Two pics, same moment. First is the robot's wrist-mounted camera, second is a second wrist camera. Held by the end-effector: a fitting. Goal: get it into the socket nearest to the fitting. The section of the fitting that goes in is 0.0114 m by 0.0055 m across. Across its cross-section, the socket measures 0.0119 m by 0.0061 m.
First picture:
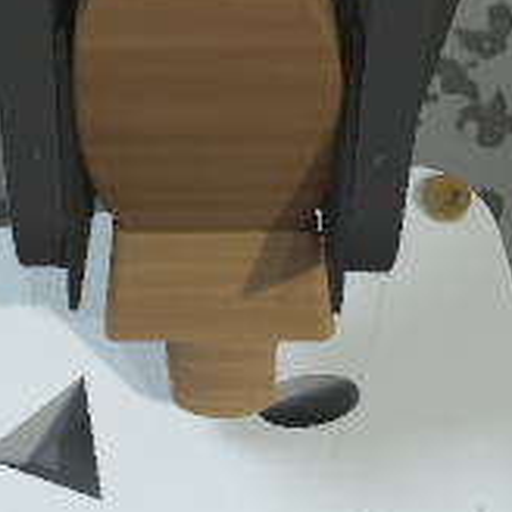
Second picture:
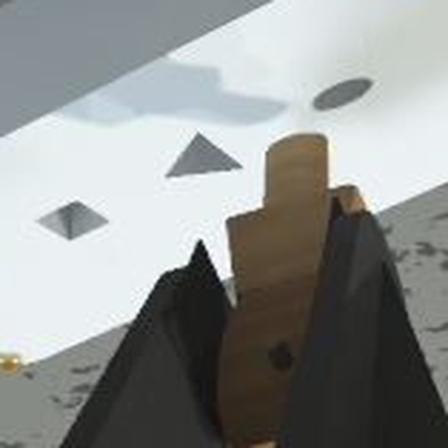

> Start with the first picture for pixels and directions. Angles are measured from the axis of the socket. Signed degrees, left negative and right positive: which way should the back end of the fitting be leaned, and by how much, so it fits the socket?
+5°

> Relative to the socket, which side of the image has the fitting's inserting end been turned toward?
Right

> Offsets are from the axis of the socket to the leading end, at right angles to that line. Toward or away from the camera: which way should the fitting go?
Away from the camera

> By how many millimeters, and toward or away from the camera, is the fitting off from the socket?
3.2 mm toward the camera.

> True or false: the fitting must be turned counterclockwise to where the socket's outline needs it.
True

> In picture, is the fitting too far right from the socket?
No

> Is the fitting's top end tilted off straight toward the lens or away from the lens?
Away from the lens, 13 degrees.

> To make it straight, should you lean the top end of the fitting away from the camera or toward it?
toward

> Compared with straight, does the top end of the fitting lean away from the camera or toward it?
away
